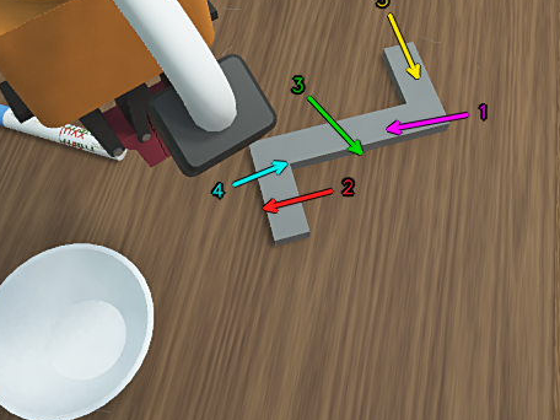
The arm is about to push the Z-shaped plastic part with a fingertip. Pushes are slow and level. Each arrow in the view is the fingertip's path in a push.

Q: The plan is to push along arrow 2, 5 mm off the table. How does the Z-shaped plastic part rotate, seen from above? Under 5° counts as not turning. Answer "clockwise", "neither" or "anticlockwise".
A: clockwise

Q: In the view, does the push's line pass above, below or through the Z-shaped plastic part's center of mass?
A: Below it

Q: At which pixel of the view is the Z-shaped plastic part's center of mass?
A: (349, 136)

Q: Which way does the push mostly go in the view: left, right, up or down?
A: left

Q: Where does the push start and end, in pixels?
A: From (331, 191) to (265, 208)
